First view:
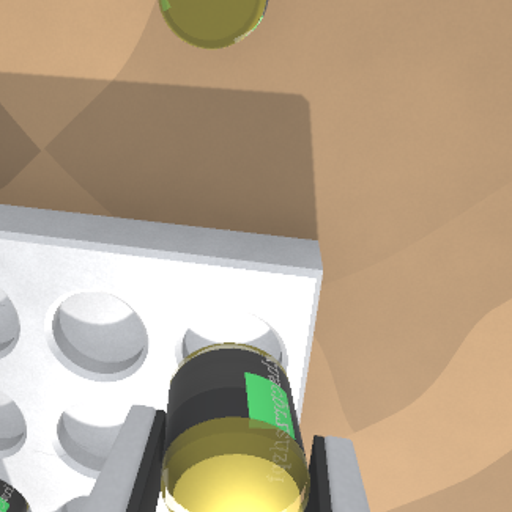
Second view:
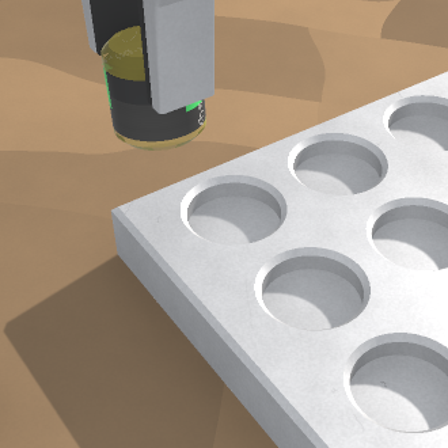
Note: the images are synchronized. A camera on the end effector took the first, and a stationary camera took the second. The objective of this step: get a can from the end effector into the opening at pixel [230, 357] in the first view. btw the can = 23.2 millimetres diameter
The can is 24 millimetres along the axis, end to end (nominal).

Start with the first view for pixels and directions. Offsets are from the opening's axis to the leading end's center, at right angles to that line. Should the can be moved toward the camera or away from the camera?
away from the camera

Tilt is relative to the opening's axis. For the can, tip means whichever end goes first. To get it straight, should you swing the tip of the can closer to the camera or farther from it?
farther

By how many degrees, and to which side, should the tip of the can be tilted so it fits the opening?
8° to the right

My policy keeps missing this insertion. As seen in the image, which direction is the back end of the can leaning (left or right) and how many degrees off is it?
Right, 8 degrees
